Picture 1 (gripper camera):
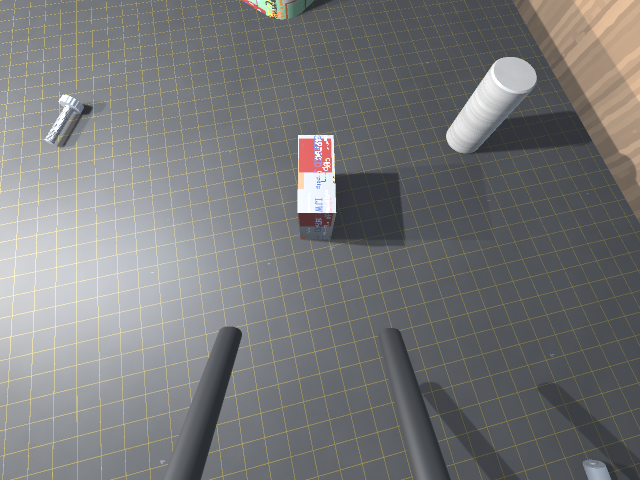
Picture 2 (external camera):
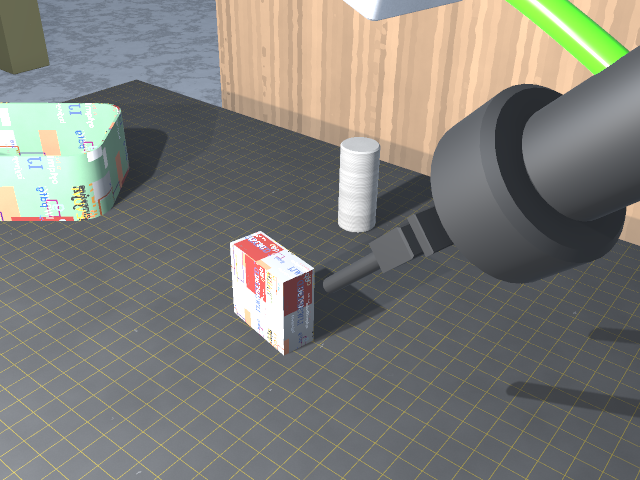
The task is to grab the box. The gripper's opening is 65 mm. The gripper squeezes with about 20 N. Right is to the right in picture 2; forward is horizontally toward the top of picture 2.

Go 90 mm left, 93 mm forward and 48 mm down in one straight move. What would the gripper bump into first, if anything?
Nothing
